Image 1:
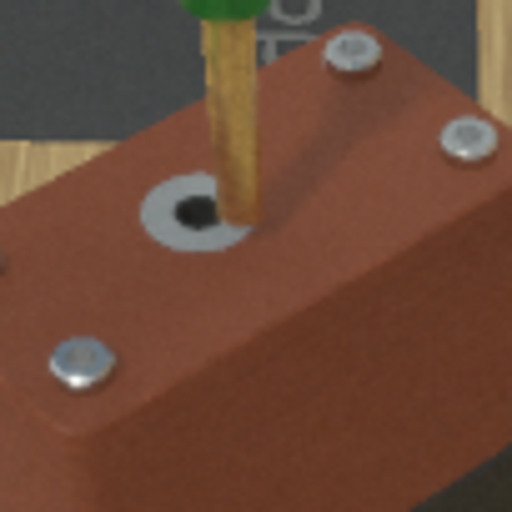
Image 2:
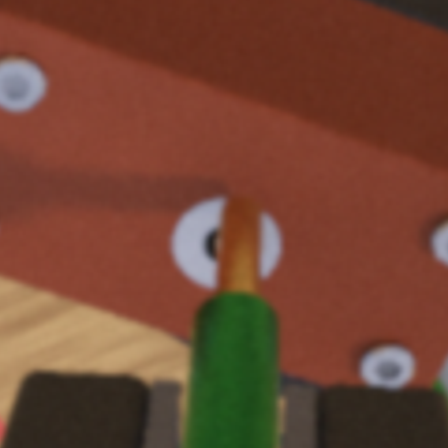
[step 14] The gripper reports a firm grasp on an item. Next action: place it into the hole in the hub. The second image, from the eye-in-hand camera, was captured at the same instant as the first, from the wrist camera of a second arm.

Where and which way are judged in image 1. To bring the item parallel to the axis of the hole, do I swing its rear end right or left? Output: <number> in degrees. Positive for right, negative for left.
0.0
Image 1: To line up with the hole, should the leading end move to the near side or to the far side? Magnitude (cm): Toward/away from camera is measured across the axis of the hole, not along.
Far side, 0.39 cm
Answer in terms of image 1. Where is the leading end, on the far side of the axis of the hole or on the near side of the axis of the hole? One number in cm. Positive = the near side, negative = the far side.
0.39
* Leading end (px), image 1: x=241, y=217
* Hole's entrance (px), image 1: x=198, y=213
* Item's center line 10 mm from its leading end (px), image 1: x=233, y=99
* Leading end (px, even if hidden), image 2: x=241, y=211
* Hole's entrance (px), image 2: x=226, y=245
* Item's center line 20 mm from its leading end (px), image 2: x=235, y=341
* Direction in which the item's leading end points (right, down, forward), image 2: [0.07, -0.63, 0.77]
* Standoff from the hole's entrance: 0.22 cm
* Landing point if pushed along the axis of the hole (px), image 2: x=241, y=198
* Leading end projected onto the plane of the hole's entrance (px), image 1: x=242, y=241
